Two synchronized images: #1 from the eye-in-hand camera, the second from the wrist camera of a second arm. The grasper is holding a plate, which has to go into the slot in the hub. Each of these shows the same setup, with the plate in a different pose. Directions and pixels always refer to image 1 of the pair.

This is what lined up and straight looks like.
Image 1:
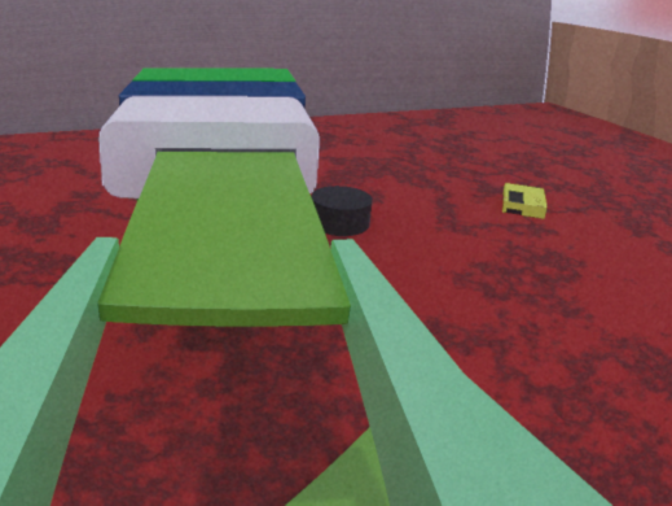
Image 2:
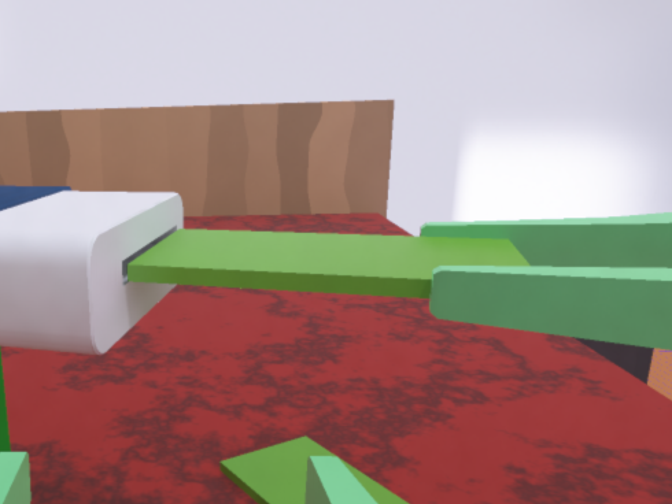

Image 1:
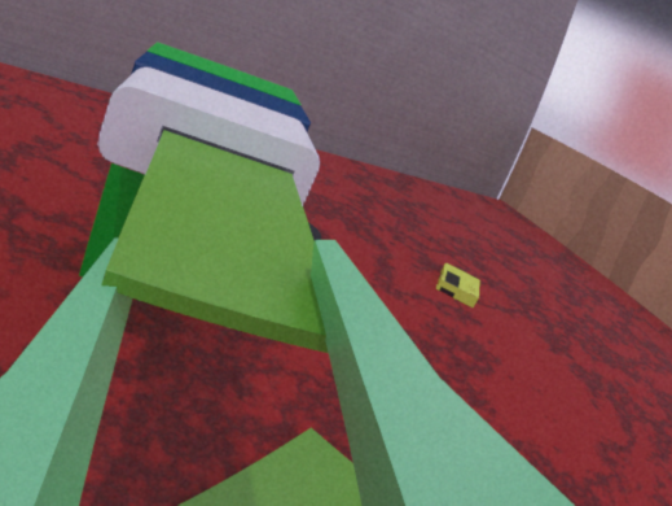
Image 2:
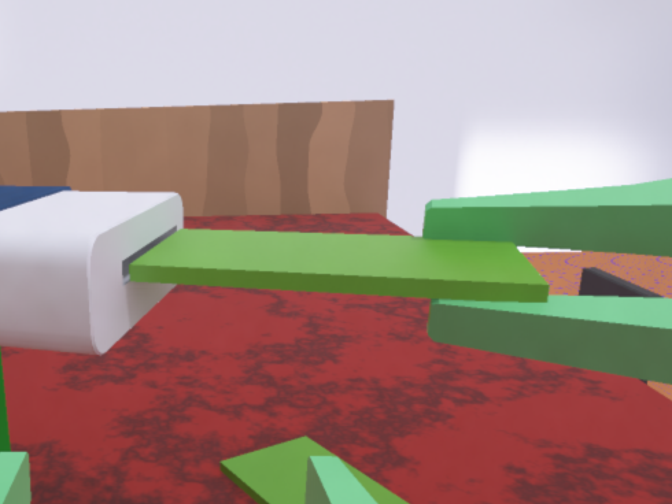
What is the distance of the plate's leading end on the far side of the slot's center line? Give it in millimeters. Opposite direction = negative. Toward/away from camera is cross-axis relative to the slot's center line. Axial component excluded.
0.0

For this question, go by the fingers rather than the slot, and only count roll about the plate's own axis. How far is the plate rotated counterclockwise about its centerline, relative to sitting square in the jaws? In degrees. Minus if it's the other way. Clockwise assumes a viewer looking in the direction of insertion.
-19

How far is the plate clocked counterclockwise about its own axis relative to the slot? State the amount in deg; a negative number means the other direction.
0

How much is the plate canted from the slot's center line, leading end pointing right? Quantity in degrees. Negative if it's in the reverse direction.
0

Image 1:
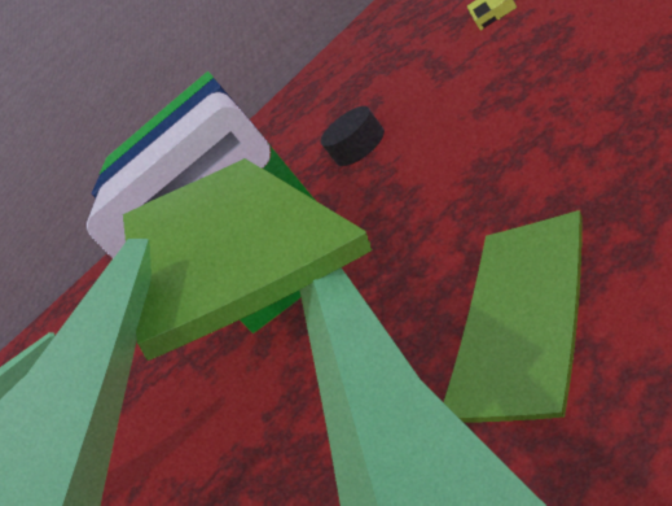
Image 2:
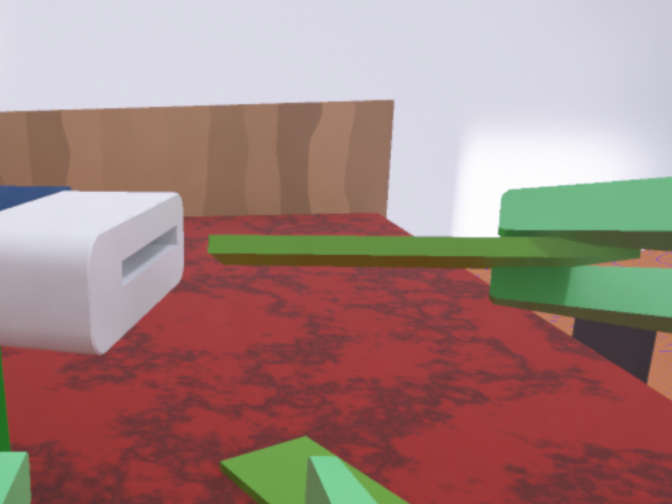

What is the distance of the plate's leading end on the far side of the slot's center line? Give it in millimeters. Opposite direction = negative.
-0.6

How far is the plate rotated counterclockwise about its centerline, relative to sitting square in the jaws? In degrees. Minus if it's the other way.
23

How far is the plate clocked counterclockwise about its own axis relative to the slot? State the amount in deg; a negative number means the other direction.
-17

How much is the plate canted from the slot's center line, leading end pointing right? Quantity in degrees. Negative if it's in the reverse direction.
-7

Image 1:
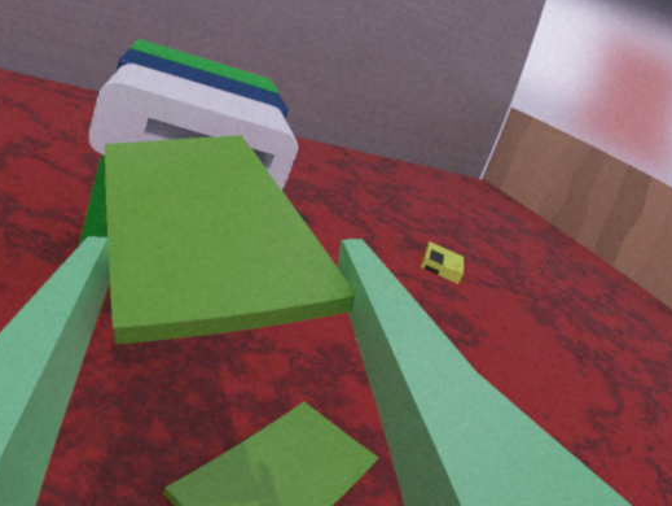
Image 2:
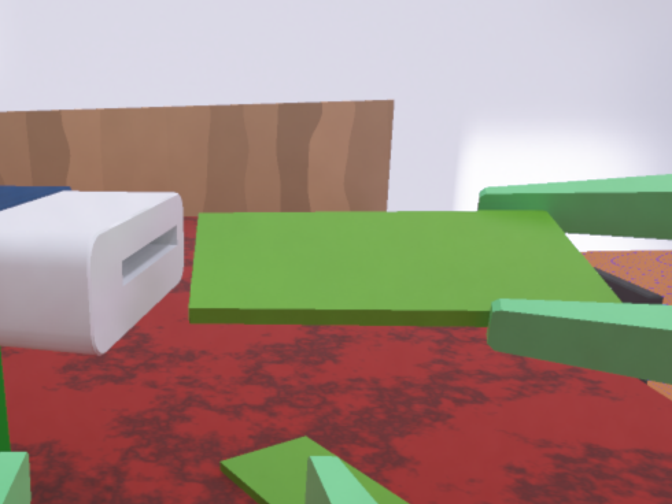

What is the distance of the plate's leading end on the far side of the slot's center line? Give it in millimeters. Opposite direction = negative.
-3.7

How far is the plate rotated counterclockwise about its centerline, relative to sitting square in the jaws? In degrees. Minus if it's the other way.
0

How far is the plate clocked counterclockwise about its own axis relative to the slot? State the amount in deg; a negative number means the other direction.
17

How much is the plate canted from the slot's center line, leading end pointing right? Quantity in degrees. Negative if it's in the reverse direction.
-11

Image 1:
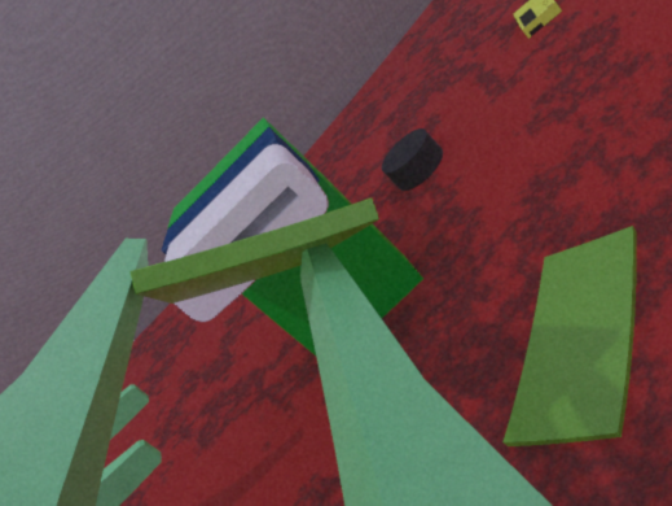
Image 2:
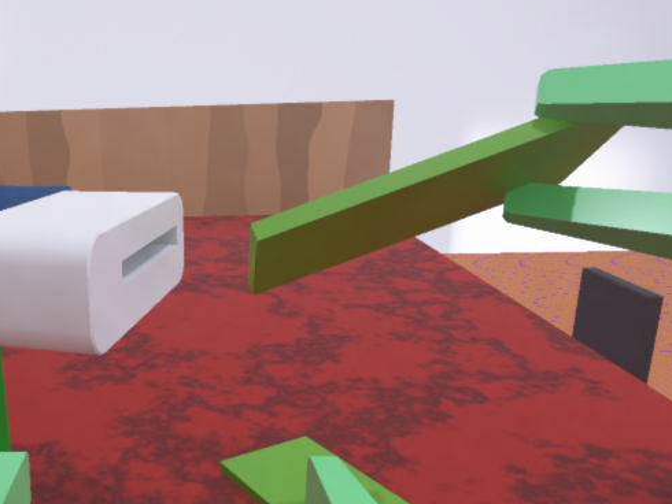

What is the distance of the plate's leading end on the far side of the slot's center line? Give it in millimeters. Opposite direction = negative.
5.8

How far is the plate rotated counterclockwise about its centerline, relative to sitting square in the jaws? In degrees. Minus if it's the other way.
17

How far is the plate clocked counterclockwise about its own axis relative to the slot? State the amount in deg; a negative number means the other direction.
-30

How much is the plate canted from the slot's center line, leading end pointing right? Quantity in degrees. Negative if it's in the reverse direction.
-4

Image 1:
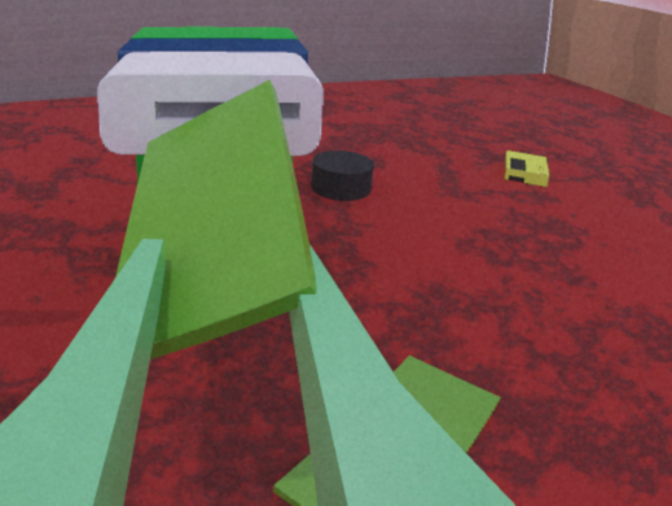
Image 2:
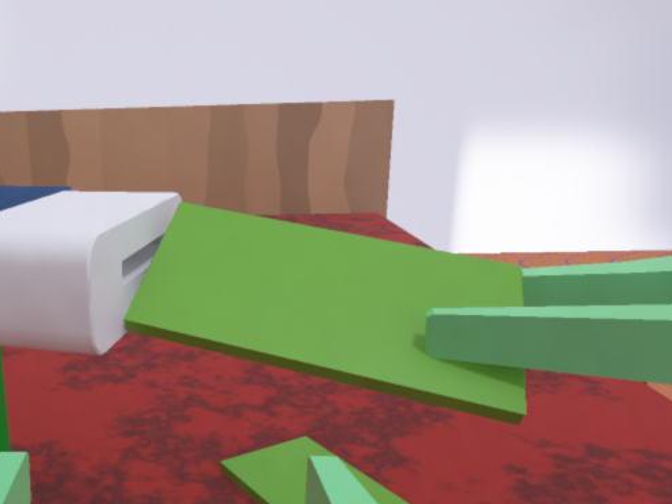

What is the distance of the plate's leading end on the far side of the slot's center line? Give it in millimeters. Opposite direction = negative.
1.4

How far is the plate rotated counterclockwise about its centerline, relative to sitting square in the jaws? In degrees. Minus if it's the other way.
30

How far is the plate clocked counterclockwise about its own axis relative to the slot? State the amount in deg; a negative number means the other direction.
30

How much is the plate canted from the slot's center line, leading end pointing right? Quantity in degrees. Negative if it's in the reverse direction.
-1
